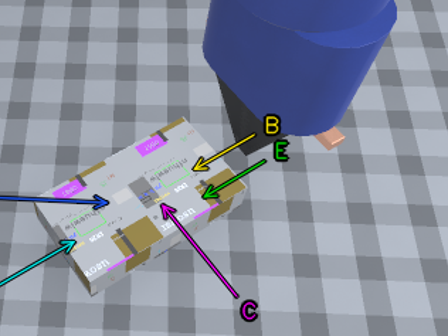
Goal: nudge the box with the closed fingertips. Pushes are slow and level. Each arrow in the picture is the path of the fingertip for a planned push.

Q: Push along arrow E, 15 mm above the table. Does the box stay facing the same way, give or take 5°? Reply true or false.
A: false
